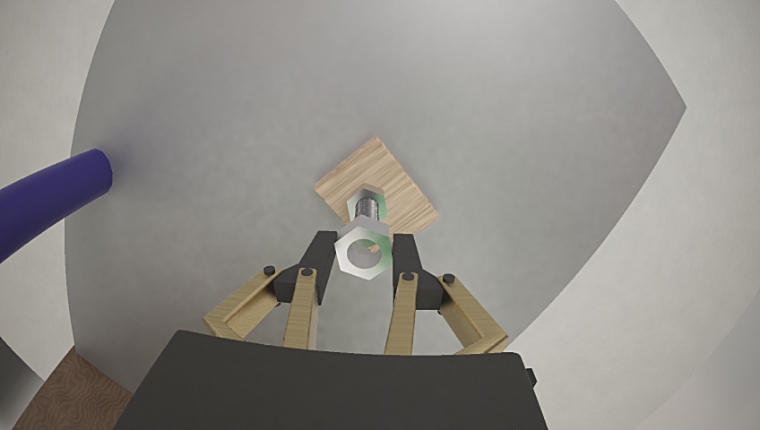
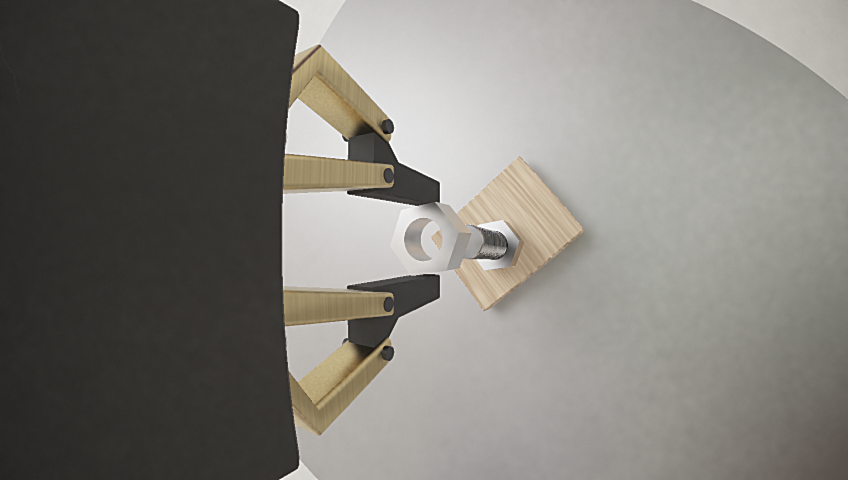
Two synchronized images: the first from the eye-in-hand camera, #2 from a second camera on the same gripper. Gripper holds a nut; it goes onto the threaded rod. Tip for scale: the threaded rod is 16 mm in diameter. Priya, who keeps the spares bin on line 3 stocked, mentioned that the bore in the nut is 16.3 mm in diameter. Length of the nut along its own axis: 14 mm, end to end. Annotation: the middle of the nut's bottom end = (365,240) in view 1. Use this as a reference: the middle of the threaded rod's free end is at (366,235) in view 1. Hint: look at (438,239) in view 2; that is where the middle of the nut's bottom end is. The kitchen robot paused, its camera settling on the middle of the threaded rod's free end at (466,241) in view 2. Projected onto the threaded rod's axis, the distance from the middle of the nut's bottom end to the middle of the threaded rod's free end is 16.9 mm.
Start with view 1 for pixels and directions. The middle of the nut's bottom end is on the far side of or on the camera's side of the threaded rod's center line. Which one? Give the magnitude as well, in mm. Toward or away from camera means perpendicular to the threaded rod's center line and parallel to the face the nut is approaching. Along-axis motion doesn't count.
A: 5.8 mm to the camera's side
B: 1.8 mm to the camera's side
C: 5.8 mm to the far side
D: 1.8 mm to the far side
A
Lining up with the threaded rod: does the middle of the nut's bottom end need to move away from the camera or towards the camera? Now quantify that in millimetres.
away, 5.8 mm
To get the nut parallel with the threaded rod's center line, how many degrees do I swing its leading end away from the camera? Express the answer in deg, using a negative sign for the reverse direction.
0
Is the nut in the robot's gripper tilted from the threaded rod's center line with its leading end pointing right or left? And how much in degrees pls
right, 3°
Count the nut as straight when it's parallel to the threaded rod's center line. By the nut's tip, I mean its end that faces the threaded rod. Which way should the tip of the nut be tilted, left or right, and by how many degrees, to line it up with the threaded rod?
Left, 3 degrees
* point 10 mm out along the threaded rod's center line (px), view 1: (366,244)
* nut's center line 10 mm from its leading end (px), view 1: (364,250)
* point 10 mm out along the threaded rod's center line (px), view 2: (458,240)
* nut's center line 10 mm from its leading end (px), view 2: (427,239)
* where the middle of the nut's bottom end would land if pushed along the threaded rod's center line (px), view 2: (454,241)
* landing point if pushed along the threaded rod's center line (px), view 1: (366,226)
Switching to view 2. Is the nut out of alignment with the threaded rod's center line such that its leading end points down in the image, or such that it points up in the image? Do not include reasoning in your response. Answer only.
up
